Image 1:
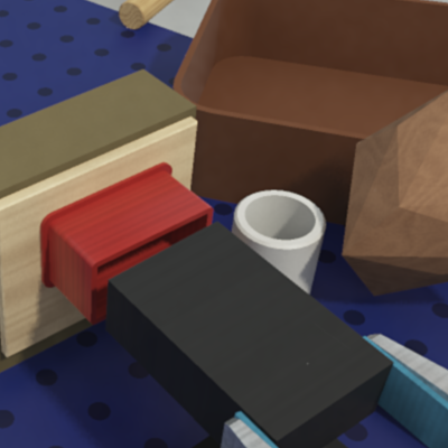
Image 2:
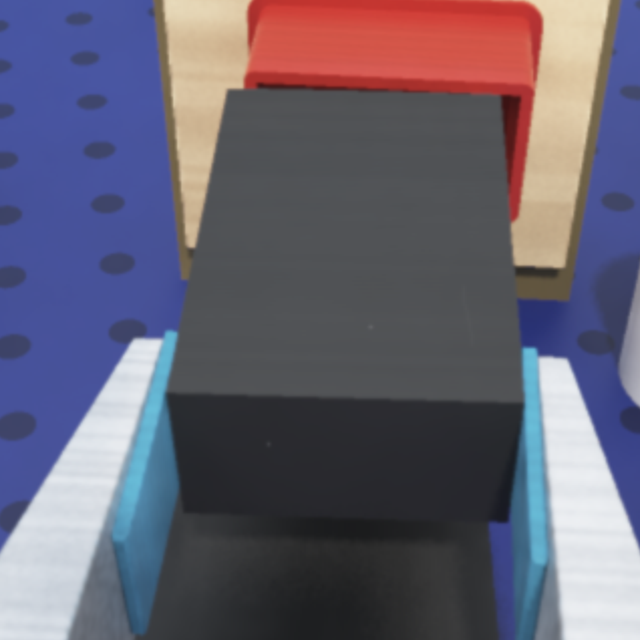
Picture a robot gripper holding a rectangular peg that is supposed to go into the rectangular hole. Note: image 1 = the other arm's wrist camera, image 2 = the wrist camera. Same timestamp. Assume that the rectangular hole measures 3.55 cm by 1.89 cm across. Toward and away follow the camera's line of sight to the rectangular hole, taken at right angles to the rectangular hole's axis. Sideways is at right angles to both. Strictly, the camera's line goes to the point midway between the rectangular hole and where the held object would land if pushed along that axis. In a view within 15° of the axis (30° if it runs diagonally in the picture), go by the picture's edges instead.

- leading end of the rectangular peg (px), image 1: (161, 275)
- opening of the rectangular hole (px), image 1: (152, 266)
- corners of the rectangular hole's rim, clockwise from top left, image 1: (97, 267), (208, 213), (201, 265), (96, 319)
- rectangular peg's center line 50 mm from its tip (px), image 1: (311, 409)
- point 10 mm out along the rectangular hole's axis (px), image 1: (176, 288)
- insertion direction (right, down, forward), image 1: [-0.52, -0.55, 0.65]
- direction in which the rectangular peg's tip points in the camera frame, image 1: [-0.55, -0.56, 0.62]
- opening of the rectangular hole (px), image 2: (385, 150)
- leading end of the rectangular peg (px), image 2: (362, 151)
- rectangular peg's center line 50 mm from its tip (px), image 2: (347, 425)
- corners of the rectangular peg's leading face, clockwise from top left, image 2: (227, 88), (500, 94), (488, 211), (236, 205)
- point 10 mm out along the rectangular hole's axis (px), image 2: (382, 191)
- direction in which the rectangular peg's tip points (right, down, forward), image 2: [0.04, -0.72, 0.70]
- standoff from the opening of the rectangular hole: 7 mm
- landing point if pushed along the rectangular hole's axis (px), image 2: (365, 124)
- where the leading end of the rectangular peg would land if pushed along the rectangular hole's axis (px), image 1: (144, 259)
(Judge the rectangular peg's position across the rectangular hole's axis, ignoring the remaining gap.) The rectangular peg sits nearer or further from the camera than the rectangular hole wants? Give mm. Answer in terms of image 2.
Nearer, 4 mm.
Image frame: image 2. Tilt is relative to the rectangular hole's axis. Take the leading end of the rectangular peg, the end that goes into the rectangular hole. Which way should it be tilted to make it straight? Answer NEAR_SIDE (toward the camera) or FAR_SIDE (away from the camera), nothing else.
FAR_SIDE
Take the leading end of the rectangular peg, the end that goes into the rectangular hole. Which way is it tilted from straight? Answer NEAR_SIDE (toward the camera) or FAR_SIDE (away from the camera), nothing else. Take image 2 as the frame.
NEAR_SIDE
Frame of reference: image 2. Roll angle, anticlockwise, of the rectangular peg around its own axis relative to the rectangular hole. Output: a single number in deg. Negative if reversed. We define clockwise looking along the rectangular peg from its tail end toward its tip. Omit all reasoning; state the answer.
1
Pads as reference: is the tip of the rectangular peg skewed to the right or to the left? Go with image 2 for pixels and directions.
left
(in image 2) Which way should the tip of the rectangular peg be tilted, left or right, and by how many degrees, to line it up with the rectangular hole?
Right, 2 degrees
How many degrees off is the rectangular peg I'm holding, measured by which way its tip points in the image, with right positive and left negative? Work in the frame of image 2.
-2°
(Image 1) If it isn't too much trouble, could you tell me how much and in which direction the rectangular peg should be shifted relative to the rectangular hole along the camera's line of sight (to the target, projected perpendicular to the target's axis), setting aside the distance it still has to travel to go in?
5 mm away from the camera
